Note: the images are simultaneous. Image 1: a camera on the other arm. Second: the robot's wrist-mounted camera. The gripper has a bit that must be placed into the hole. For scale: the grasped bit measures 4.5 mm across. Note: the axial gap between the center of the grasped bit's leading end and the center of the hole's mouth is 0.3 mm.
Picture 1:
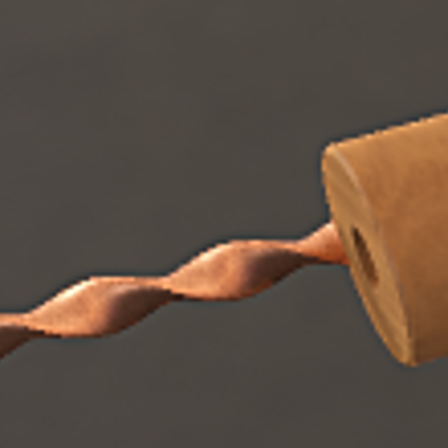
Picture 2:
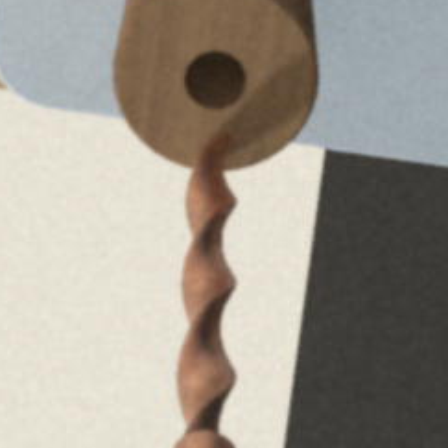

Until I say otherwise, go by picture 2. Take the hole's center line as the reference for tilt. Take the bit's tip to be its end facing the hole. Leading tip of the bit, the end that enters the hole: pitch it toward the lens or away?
Away
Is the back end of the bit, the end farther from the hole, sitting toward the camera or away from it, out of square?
Away from it
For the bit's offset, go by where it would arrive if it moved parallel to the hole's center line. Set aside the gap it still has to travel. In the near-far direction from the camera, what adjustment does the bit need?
Move it nearer the camera.
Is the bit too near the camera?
No
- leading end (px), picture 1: [340, 243]
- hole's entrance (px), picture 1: [365, 259]
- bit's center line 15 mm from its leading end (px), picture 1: [160, 291]
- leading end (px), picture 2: [213, 150]
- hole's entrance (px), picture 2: [215, 80]
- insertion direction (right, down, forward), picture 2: [0.01, -0.58, 0.81]
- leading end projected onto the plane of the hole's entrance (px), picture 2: [213, 148]
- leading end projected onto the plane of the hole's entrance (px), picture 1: [344, 242]
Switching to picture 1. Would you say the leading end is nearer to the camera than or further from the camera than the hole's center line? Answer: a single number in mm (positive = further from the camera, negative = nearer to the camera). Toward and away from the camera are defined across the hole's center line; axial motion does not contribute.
6
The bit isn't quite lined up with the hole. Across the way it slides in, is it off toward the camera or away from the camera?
away
